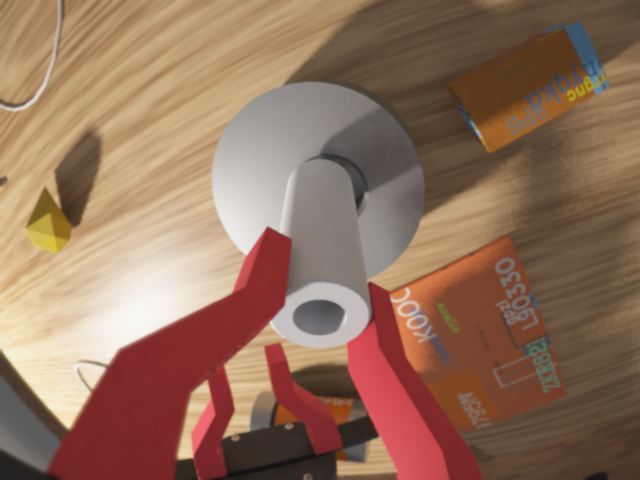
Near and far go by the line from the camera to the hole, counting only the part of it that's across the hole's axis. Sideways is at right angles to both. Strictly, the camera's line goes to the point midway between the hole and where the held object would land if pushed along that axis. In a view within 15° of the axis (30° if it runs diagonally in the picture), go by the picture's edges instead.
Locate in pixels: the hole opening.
(329, 191)
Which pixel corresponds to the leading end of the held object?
(319, 189)
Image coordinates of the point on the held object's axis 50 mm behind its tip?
(319, 265)
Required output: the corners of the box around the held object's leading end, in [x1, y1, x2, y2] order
[287, 159, 352, 216]
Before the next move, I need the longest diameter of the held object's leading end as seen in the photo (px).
65 px
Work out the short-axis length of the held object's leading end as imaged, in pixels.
57 px
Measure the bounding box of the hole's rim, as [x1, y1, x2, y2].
[296, 158, 364, 223]
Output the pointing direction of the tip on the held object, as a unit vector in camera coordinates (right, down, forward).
[0.00, -0.59, 0.81]
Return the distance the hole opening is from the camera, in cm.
15.7 cm
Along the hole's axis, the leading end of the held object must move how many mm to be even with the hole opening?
4.7 mm
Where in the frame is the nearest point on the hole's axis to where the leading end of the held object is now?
(327, 195)
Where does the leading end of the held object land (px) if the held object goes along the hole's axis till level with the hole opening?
(321, 185)
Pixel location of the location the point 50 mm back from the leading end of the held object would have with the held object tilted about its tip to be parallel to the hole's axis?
(285, 242)
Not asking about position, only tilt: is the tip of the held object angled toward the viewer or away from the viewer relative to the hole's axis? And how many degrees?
Toward, 2°
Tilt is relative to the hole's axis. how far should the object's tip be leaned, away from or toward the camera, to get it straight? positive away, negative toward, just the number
+2°
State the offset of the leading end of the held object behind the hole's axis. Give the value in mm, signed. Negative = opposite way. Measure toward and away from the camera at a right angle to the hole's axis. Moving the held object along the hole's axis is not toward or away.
-0.6
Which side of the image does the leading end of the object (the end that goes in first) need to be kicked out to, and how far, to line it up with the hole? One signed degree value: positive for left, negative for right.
-15°
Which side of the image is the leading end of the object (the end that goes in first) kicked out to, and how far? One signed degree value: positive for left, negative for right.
15°
